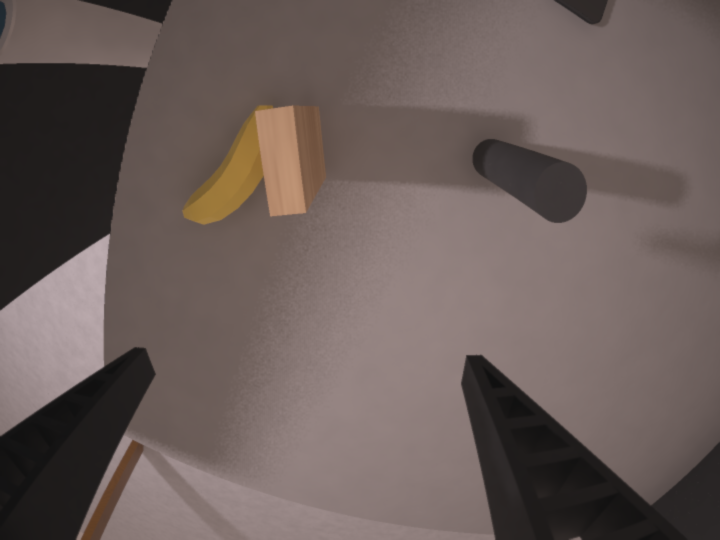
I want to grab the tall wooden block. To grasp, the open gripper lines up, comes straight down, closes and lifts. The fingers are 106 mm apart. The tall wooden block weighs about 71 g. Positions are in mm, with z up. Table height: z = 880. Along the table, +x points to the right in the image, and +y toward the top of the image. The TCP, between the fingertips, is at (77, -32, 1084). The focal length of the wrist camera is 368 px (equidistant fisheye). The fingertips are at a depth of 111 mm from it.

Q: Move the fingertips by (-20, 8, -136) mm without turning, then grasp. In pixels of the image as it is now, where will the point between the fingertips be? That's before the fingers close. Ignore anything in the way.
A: (300, 217)

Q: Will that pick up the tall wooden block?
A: No.

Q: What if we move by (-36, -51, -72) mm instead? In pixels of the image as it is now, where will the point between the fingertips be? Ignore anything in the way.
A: (261, 353)

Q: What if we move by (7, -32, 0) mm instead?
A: (323, 437)

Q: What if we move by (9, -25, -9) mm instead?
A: (328, 406)

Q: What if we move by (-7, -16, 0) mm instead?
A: (279, 405)

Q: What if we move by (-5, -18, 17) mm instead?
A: (278, 449)

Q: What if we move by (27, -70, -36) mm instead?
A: (374, 429)

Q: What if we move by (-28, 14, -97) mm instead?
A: (273, 229)

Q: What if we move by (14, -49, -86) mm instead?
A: (351, 339)
